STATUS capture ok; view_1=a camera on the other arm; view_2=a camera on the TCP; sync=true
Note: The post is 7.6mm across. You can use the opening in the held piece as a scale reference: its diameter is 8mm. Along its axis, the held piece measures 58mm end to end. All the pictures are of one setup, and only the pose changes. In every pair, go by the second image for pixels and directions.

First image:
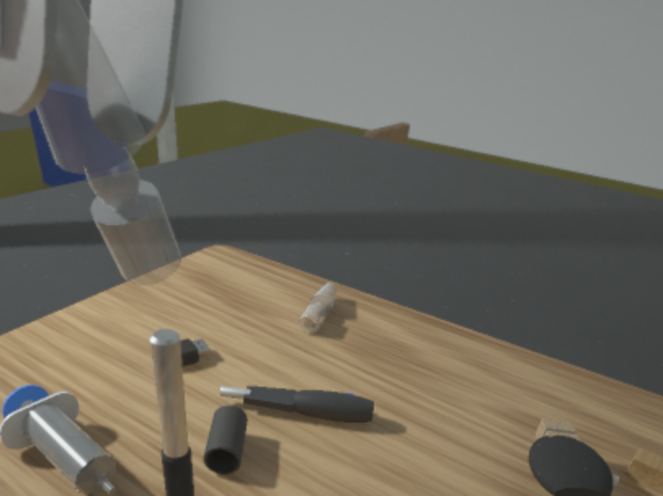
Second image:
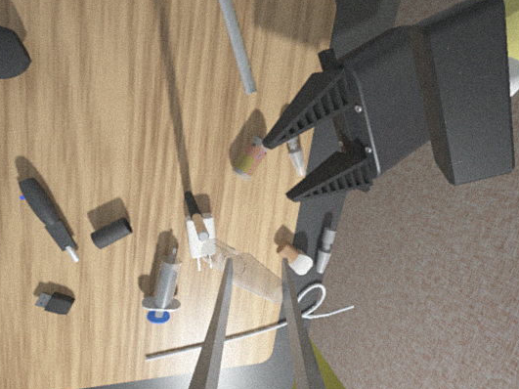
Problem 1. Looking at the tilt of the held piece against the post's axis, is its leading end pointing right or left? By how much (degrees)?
Left, 20.9°

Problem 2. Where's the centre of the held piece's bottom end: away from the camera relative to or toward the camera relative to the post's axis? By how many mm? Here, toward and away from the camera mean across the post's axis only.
Away, 1.0 mm
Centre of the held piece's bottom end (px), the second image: [211, 249]
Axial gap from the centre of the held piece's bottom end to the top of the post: 19.7 mm

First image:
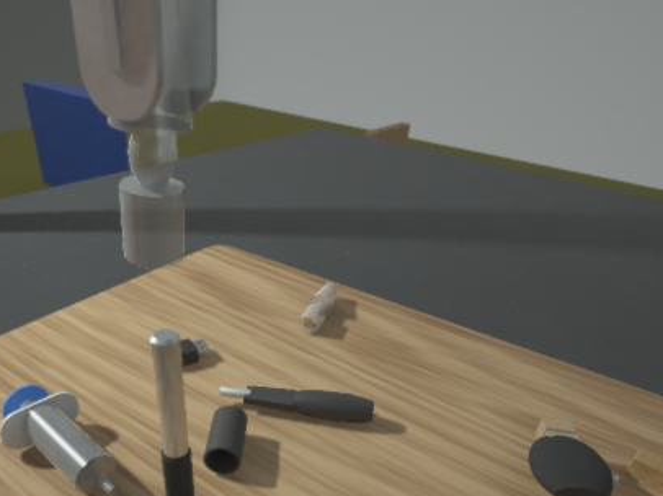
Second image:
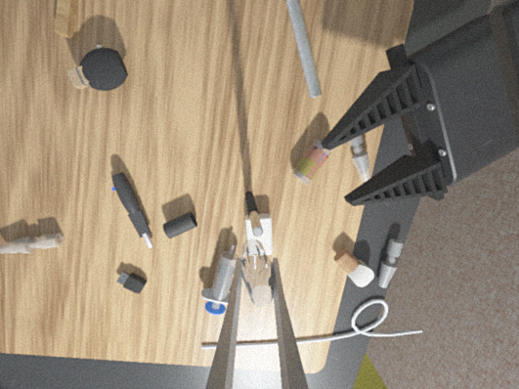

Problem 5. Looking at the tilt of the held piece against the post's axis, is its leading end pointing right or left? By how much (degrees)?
Left, 1.0°

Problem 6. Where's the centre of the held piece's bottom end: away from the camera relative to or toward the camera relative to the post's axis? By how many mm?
Away, 3.9 mm
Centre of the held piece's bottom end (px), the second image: [252, 249]
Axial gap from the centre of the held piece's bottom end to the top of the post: 18.4 mm

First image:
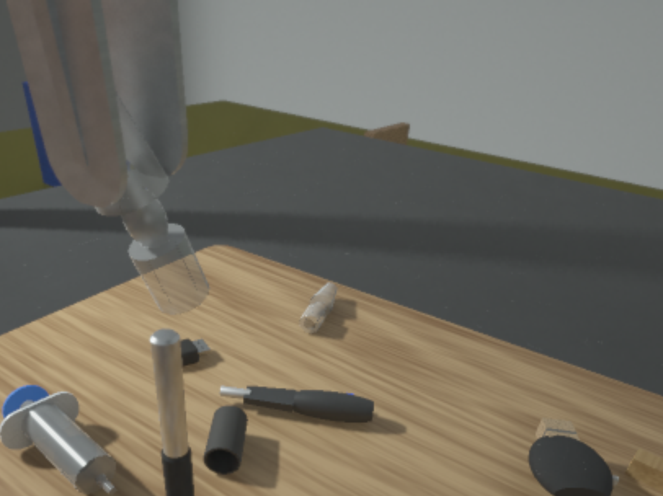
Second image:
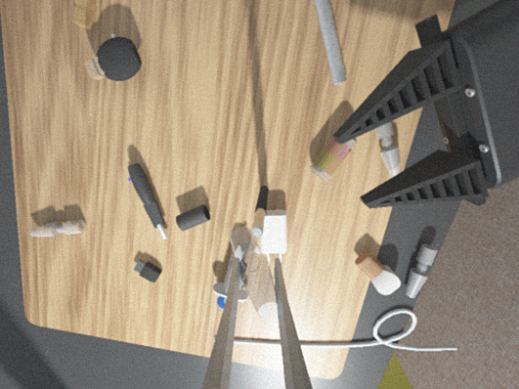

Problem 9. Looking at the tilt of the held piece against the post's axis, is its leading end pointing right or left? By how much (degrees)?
Left, 19.8°

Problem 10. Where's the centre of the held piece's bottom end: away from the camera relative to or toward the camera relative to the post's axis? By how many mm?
Away, 2.0 mm
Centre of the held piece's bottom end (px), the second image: [241, 236]
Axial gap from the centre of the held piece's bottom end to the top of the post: 6.7 mm

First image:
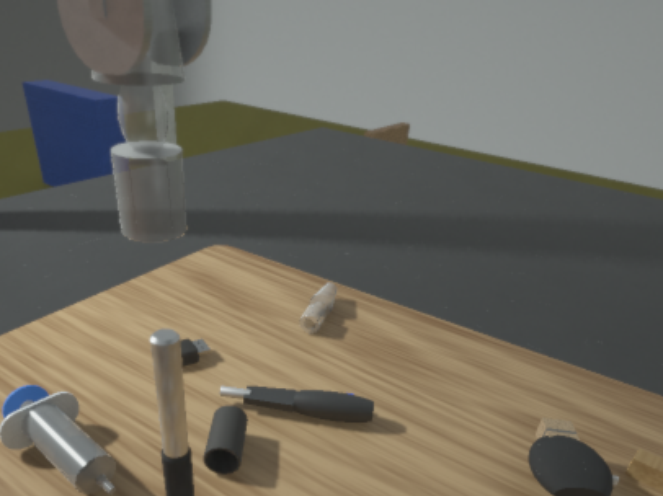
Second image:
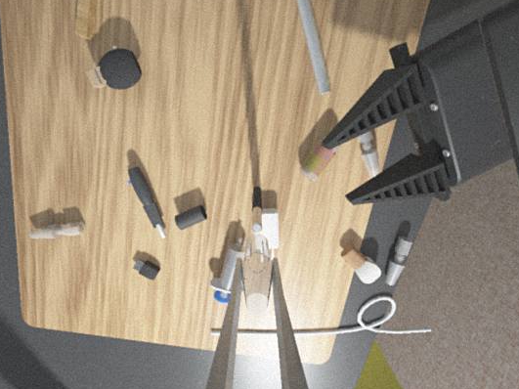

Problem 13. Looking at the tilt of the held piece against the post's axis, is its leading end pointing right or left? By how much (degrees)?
0.0°

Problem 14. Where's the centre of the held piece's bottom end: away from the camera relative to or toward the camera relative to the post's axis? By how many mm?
0.0 mm
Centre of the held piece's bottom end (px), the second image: [257, 243]
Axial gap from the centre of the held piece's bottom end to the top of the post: 27.1 mm
